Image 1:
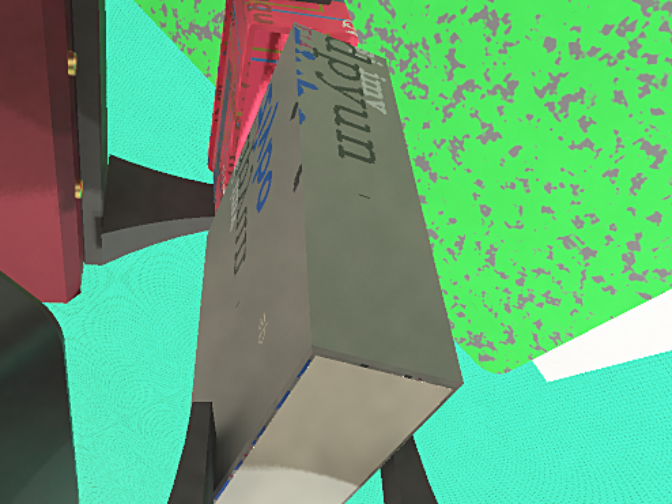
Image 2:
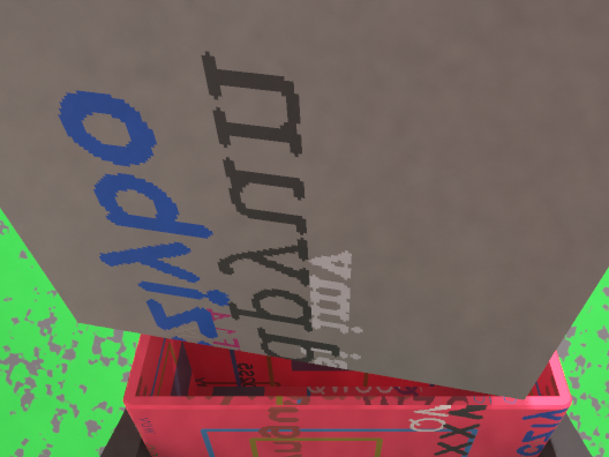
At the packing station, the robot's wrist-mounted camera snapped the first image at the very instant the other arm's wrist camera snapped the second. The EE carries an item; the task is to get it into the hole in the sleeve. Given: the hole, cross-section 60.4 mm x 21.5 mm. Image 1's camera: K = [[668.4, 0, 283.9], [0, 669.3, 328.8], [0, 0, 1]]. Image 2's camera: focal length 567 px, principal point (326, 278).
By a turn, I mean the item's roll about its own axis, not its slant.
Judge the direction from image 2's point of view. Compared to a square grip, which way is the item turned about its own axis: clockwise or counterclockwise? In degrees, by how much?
22° clockwise

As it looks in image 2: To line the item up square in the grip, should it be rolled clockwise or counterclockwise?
counterclockwise

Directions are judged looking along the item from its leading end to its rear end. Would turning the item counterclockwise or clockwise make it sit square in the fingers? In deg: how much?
22° clockwise
